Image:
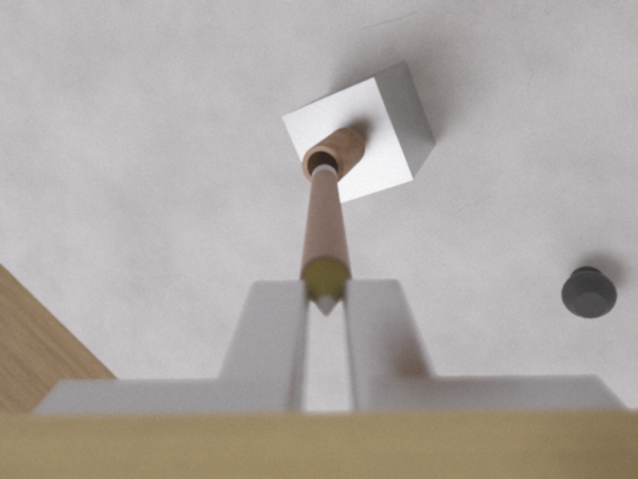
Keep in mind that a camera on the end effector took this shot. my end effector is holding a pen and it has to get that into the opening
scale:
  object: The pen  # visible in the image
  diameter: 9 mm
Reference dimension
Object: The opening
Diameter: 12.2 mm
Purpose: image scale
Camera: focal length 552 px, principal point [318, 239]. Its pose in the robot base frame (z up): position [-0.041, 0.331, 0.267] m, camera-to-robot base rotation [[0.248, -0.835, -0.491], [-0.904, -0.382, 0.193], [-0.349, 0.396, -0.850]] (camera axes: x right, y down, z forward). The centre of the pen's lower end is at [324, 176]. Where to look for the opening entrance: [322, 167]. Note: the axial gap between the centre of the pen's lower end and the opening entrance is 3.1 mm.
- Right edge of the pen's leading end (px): [334, 177]
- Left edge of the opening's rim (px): [306, 165]
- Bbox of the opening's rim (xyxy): [306, 150, 338, 183]
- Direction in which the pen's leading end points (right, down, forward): [0.01, -0.27, 0.96]
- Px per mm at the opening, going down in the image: 2.6
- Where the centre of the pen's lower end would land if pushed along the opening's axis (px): [327, 174]
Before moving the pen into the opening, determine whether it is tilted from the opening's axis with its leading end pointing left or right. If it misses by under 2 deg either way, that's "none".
Left
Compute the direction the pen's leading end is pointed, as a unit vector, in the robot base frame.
[-0.25, 0.28, -0.93]
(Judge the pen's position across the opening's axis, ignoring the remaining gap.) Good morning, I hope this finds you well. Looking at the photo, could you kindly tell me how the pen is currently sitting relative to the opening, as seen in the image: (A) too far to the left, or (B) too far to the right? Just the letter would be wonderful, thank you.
B
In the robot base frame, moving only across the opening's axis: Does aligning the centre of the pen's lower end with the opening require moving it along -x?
No
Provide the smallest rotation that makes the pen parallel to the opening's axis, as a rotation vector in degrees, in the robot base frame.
[-17, -15, 0]
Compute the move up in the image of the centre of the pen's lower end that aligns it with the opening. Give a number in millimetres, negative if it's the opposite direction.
3
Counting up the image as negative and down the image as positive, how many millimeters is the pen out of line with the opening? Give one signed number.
+3 mm
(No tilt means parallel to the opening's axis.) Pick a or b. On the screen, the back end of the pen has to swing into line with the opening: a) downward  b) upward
a
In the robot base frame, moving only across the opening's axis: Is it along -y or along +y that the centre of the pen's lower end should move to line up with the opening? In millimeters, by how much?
3 mm +y
